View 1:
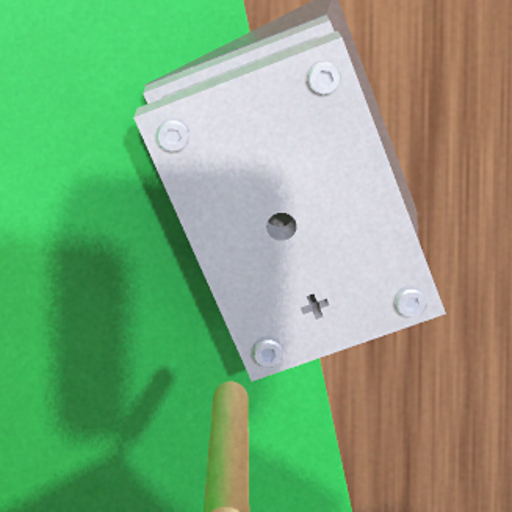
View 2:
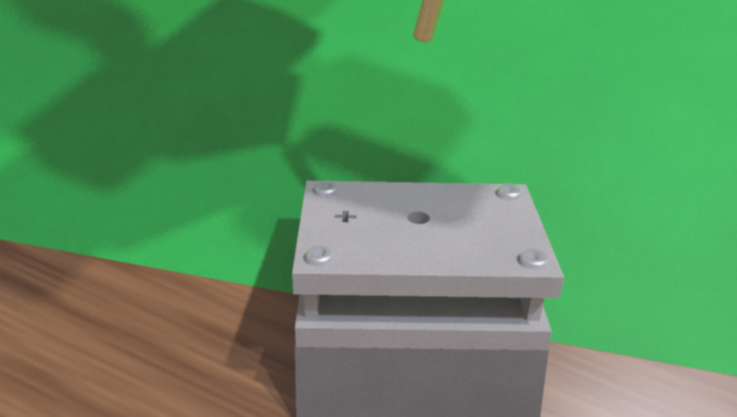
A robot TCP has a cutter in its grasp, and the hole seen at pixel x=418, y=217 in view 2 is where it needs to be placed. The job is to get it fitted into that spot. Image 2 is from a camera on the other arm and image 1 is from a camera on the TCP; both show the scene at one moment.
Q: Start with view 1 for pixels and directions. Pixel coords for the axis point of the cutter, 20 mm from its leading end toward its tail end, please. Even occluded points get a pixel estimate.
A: (227, 484)
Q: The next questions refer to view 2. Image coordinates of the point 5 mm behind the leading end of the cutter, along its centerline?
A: (428, 18)
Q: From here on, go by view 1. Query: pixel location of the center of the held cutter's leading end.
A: (230, 397)
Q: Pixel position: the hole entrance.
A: (281, 226)
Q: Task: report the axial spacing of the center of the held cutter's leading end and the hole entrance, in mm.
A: 41.0 mm
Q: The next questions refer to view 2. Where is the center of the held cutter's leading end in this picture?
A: (422, 39)
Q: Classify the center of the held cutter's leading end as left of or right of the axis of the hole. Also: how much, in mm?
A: Left, 2.1 mm
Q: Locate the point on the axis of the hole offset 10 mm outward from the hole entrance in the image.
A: (421, 182)
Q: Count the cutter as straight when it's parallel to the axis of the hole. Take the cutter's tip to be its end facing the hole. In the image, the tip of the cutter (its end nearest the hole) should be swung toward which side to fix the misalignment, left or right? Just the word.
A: right
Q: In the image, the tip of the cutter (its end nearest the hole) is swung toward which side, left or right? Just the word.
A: left
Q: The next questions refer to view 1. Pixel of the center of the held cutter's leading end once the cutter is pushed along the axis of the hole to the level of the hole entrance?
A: (229, 250)
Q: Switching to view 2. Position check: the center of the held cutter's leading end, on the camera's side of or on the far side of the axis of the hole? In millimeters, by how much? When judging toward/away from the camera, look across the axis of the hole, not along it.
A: Far side, 10.8 mm
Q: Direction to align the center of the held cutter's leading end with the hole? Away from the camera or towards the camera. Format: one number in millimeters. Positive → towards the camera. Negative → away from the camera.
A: 10.8
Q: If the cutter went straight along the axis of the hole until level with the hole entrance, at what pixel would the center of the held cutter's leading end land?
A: (411, 194)
